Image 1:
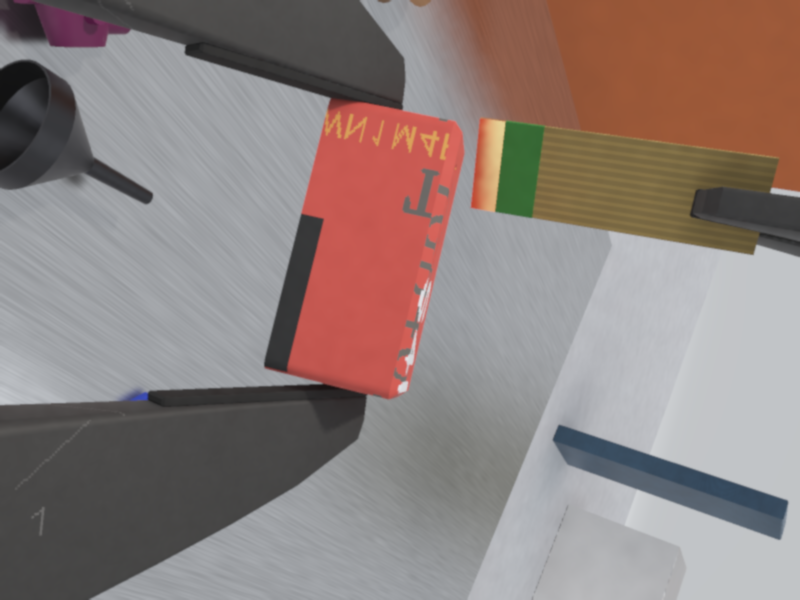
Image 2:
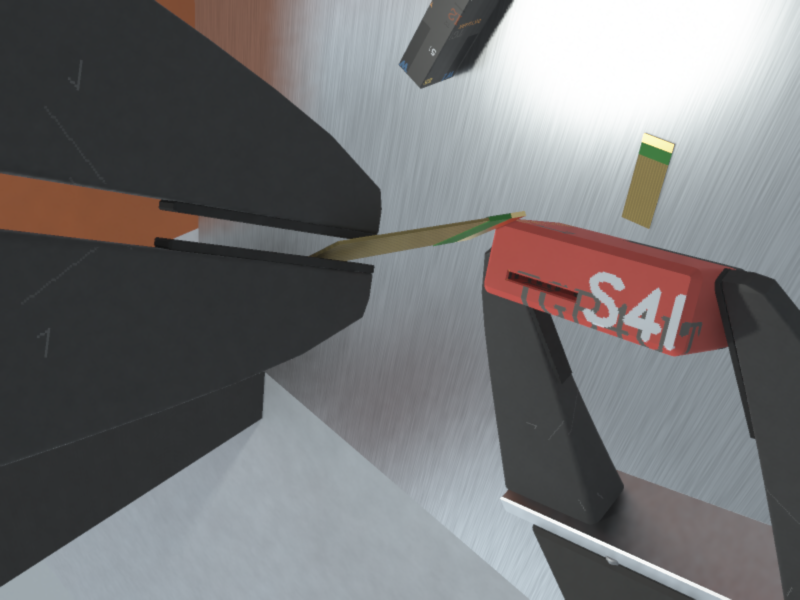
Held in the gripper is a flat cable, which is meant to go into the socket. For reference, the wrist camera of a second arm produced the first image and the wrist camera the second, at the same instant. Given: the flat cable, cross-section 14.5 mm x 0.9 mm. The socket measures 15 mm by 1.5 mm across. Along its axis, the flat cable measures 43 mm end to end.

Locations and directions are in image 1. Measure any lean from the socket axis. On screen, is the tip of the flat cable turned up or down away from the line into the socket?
down
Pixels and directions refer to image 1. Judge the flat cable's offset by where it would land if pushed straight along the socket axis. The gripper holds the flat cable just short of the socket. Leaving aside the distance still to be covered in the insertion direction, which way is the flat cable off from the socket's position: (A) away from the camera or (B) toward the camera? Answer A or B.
A
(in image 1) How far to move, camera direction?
10.5 mm toward the camera.
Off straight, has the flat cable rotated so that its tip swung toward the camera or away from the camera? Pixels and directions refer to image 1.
Away from the camera
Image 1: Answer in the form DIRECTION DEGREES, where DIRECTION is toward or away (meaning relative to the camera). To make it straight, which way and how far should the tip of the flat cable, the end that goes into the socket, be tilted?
toward 9
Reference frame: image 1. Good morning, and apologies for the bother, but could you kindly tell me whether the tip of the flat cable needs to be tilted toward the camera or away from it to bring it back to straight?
Toward
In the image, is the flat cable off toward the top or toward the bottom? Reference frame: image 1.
Top
